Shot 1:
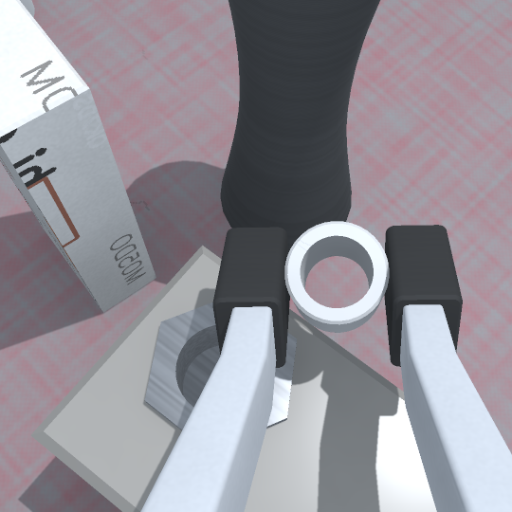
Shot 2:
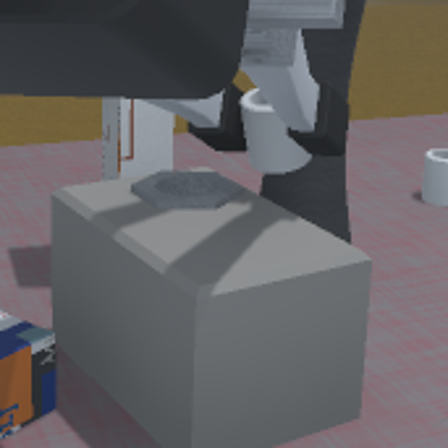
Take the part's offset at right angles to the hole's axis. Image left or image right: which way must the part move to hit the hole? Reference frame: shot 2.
Image left
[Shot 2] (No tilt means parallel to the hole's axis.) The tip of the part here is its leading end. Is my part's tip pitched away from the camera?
Yes.
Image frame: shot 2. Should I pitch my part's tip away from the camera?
No.
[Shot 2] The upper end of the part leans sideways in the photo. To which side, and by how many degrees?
Left, 10°
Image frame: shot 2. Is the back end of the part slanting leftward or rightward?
It slants leftward.
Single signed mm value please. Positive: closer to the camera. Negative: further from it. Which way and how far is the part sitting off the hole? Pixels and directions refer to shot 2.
-5.5
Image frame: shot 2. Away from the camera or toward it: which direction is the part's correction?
Toward the camera.
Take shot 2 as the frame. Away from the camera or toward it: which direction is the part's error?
Away from the camera.
